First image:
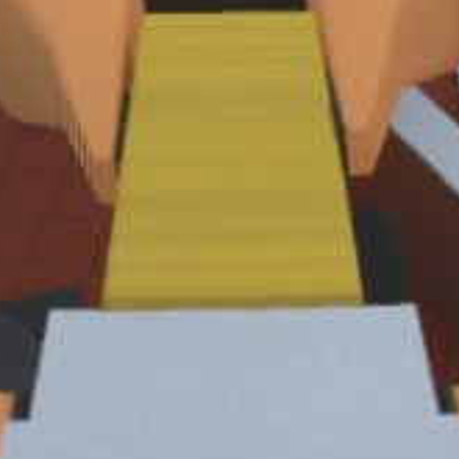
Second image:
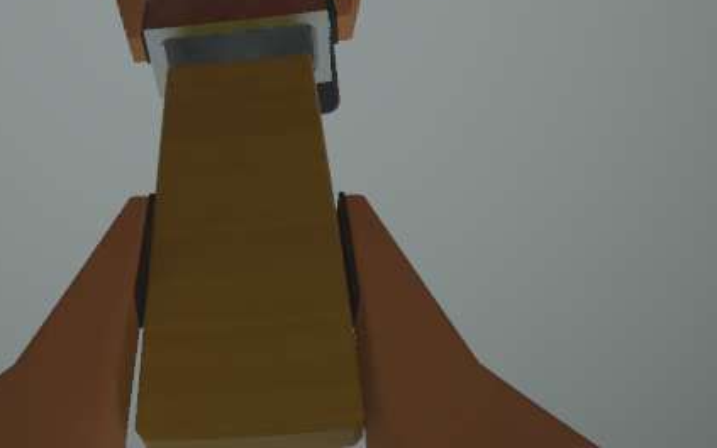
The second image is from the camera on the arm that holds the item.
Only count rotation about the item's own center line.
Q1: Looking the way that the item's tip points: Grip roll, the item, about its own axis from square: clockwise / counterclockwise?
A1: Counterclockwise
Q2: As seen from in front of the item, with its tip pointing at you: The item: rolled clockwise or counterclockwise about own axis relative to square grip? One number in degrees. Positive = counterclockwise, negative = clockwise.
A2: -6
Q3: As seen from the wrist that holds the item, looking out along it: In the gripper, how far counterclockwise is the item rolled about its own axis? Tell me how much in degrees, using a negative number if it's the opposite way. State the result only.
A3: 6
